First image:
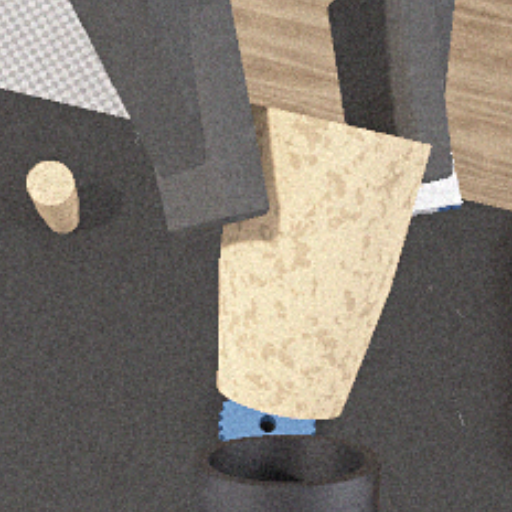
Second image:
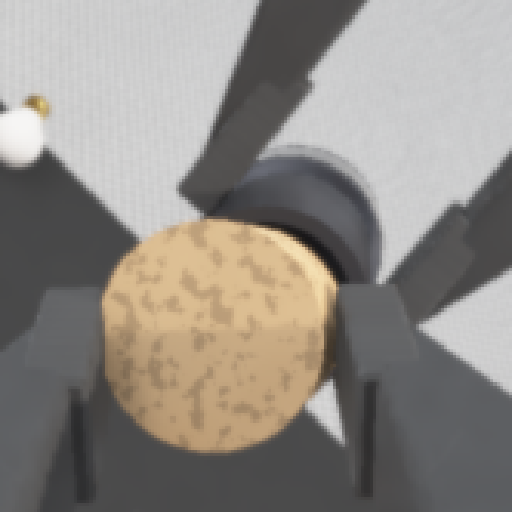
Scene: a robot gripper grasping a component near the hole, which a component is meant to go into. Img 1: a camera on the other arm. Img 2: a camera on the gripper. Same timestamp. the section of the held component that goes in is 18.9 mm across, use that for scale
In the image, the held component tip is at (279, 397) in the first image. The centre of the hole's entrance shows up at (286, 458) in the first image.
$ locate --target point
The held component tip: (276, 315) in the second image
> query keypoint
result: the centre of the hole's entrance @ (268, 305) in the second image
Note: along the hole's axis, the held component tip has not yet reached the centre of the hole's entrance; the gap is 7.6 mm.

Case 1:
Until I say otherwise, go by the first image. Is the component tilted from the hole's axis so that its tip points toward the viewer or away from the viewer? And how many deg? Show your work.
If it were straight, the component would be seen about 78° from end-on
It's seen about 75° from end-on
Its rear end leans 78 - 75 = 3° toward the viewer, so its tip points away from the viewer
=> 3 deg away
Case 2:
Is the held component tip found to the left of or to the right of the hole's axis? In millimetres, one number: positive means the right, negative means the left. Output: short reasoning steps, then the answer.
Tip at (279, 397), hole at (286, 458)
Gap along the axis ≈ 7.6 mm
Pushed straight in, it lands at (280, 461)
Its miss has a component of 6.8 px to the left
Scale that way ≈ 8.31 px/mm
Offset = 6.8 / 8.31 = 0.8 mm
=> -0.8
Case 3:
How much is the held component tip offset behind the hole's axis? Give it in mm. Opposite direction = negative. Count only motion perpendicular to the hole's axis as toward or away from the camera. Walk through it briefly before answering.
The first image: tip at (279, 397), hole at (286, 458)
The second image: tip at (276, 315), hole at (268, 305)
Let g be the gap along the axis, d the offset away from the first image's camera, and s the offset to the right in the first image
s ≈ -0.8 mm
In the first image it looks 6.9 mm out along the axis: 0.96 g + 0.27 d = 6.9
In the second image it looks 0.7 mm out along the axis: 0.24 g + 0.92 d - 0.3 s = 0.7
Solving: g = 7.6 mm, d = -1.5 mm
=> -1.5
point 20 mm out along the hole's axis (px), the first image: (286, 284)
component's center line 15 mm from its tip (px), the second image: (244, 325)
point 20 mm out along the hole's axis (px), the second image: (250, 350)
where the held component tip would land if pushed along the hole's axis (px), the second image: (281, 300)
